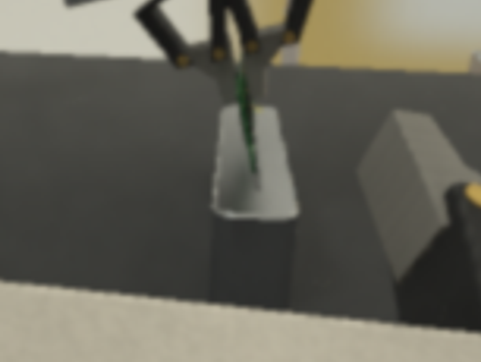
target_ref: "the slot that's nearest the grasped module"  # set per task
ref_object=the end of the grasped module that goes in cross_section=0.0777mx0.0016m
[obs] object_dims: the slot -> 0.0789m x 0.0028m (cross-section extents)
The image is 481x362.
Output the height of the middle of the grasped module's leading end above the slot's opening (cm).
0.40

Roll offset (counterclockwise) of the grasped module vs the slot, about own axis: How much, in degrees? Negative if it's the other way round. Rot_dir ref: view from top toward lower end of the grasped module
-1.3

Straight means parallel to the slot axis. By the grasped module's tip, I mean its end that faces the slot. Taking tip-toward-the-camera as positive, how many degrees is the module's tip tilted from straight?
-5.9 degrees

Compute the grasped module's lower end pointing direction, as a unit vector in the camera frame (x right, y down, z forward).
[0.25, 0.87, 0.43]

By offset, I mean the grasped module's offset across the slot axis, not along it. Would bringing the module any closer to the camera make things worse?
No

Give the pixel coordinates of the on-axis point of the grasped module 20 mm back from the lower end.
[246, 95]

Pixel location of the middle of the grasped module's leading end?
[254, 137]

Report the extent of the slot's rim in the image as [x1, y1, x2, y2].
[249, 135, 260, 190]

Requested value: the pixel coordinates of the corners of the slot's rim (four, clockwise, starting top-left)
[249, 135], [255, 135], [260, 190], [252, 189]

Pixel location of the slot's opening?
[254, 159]

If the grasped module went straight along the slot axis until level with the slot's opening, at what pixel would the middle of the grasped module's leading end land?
[253, 146]

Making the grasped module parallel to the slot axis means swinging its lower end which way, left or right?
left

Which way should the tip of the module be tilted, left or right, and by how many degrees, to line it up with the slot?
Left, 13.4 degrees

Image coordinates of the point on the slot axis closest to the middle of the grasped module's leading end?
[255, 150]

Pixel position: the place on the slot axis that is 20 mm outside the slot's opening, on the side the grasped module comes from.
[257, 112]
